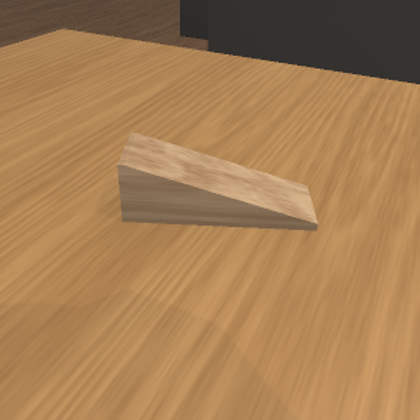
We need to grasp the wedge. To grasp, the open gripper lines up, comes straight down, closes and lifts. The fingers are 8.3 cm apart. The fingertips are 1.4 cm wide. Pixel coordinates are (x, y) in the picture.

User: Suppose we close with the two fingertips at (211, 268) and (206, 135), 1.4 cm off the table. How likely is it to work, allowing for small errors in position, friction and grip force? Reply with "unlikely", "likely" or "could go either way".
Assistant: could go either way
